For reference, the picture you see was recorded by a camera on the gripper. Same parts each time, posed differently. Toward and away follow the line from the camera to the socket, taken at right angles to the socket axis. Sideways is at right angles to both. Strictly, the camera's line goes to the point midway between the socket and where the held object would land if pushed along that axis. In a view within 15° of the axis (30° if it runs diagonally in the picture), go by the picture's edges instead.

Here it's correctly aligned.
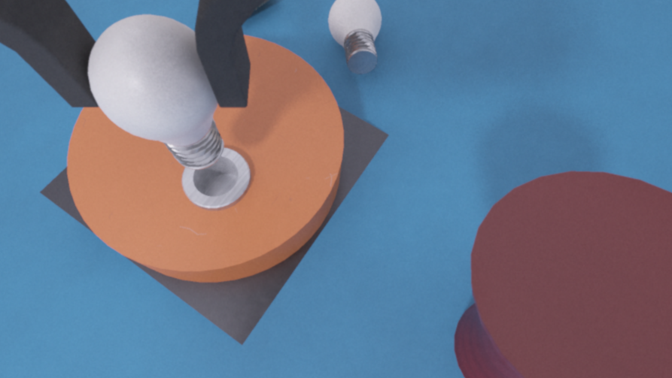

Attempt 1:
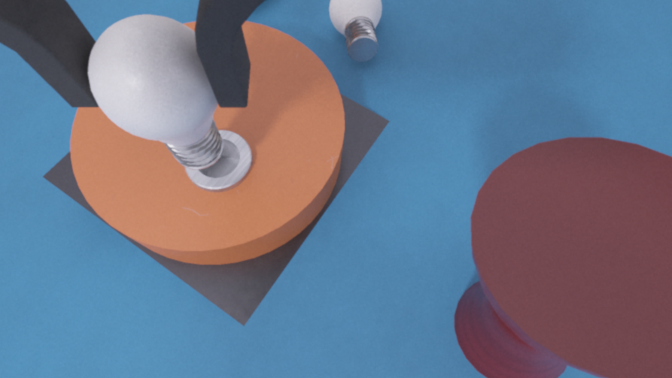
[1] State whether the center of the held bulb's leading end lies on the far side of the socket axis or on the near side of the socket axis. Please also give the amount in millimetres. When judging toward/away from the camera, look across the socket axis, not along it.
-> near side, 5 mm
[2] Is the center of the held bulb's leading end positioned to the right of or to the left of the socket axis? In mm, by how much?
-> left, 3 mm

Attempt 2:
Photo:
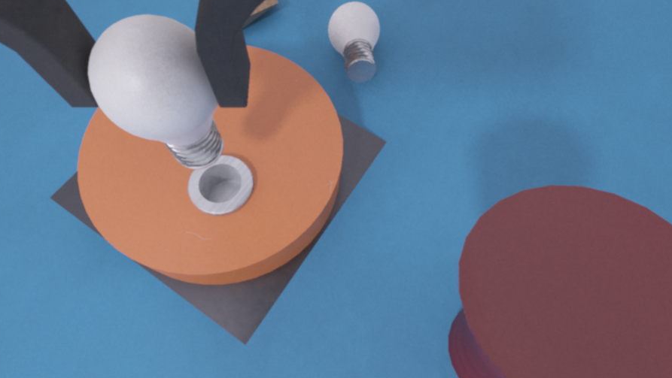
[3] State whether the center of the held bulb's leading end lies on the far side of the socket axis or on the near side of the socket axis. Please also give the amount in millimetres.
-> 0 mm
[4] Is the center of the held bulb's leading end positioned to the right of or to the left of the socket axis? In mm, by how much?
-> 0 mm

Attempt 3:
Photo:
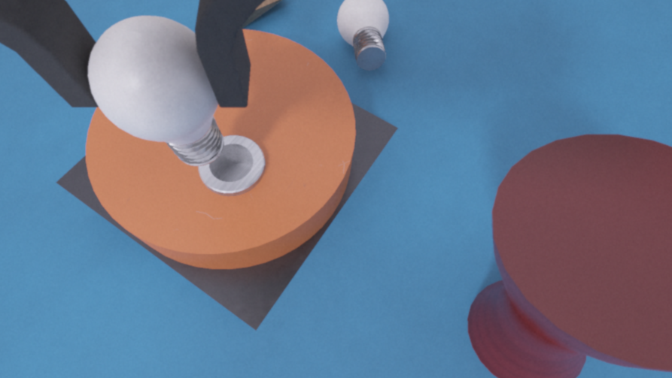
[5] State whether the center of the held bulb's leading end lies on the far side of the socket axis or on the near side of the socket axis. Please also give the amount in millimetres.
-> near side, 2 mm
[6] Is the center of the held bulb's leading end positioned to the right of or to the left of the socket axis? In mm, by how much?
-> left, 6 mm

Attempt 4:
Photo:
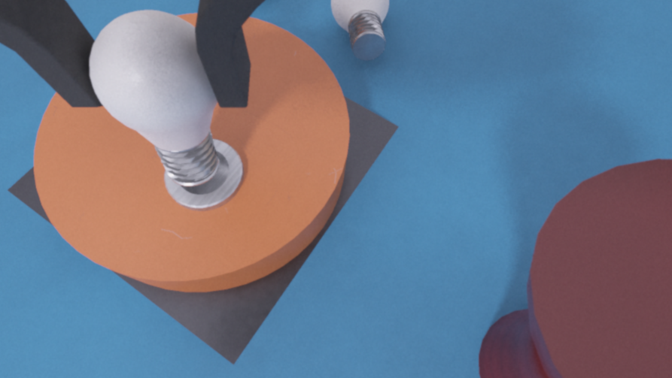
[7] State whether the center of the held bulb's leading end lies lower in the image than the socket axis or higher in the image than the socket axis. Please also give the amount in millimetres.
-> lower, 1 mm
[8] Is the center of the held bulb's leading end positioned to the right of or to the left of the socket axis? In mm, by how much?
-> left, 1 mm

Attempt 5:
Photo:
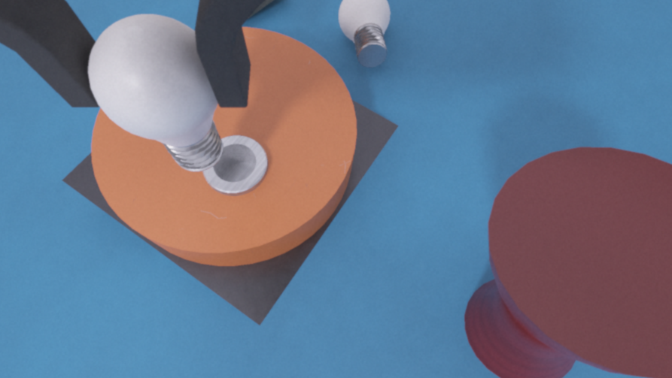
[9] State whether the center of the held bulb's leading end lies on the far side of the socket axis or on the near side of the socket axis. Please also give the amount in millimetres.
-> near side, 4 mm
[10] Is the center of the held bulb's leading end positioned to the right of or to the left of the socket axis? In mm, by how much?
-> left, 8 mm

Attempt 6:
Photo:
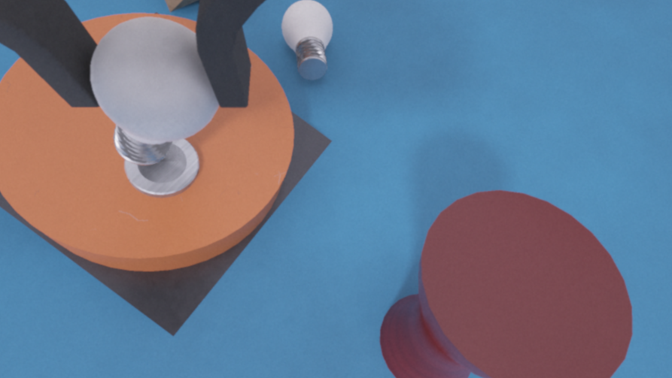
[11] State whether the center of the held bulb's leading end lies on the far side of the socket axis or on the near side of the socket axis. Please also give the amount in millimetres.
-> near side, 2 mm
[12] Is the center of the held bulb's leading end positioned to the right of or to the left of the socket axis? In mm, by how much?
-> left, 4 mm

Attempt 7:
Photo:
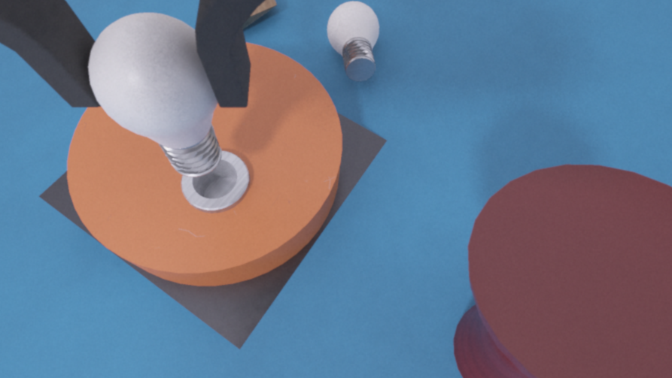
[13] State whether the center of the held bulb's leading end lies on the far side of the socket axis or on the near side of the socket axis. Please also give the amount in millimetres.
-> near side, 3 mm
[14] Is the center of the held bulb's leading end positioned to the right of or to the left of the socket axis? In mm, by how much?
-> left, 1 mm
